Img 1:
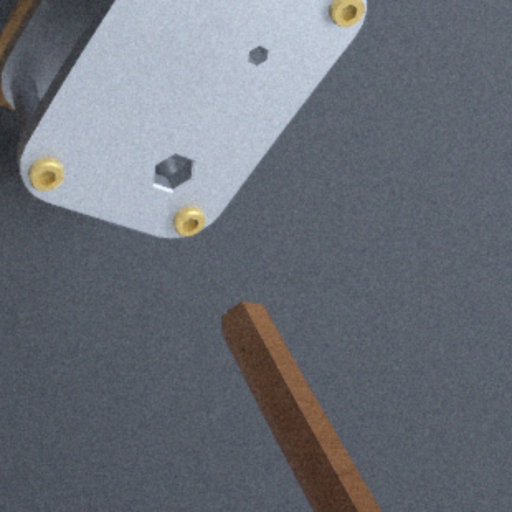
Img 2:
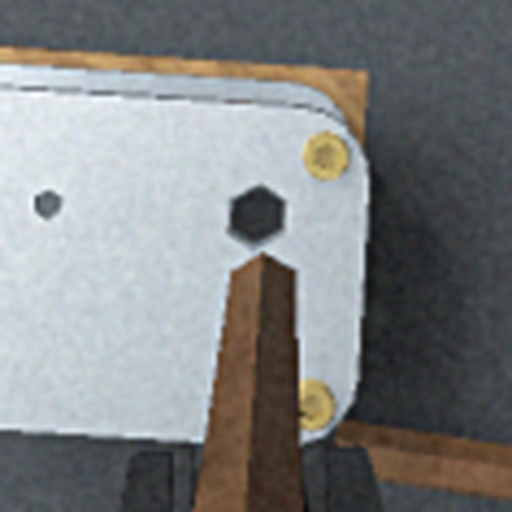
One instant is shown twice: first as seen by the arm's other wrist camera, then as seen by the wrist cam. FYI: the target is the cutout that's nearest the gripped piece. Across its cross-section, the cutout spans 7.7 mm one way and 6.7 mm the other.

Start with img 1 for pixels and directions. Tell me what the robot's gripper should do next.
Roll the gripped piece 5° clockwise, as seen from its rear end. Then push it straight in.
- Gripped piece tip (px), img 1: (241, 318)
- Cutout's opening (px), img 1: (174, 173)
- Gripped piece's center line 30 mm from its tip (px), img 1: (326, 475)
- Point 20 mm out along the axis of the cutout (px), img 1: (208, 248)
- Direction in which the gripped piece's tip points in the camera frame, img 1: [-0.47, -0.63, 0.62]
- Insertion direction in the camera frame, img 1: [-0.45, -0.66, 0.60]
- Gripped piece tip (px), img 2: (264, 289)
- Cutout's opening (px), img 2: (258, 218)
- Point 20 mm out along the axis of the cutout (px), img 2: (261, 254)
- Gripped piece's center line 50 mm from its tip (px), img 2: (253, 469)
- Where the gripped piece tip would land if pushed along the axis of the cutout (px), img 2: (258, 218)
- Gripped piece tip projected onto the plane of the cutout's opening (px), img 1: (174, 173)
